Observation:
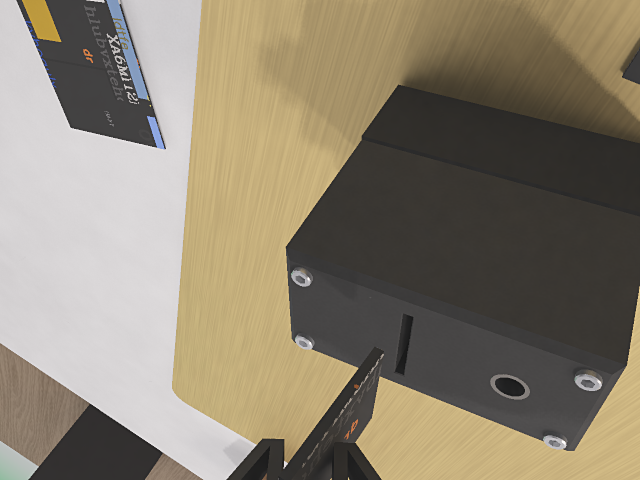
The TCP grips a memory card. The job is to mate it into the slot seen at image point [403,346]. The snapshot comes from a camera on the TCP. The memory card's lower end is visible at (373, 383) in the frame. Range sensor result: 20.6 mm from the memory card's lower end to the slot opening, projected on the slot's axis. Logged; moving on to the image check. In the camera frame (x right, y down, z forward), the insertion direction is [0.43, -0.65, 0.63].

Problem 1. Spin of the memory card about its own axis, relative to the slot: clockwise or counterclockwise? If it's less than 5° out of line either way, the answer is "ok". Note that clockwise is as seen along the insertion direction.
ok
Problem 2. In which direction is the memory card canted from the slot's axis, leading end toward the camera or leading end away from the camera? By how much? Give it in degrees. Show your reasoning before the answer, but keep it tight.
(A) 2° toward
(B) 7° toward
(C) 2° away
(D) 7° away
Leading end at (373, 383)
20 mm back along its center line: (320, 459)
If it were straight, that would be at (333, 468)
The difference has a component of 1.5 px toward the camera
At about 2.14 px/mm, that's 1.5 / 2.14 = 0.7 mm
Its rear end leans asin(0.7 / 20) = 2° that way, so its leading end points away from the camera
=> C
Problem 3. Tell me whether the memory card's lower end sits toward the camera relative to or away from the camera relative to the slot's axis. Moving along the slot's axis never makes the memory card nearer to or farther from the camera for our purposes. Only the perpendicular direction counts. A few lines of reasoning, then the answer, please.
Leading end at (373, 383), slot at (403, 346)
Gap along the axis ≈ 20.6 mm
Pushed straight in, it lands at (408, 311)
Its miss has a component of 33.5 px toward the camera
Scale that way ≈ 2.5 px/mm
Offset = 33.5 / 2.5 = 13.4 mm
=> toward
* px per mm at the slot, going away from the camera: 2.3
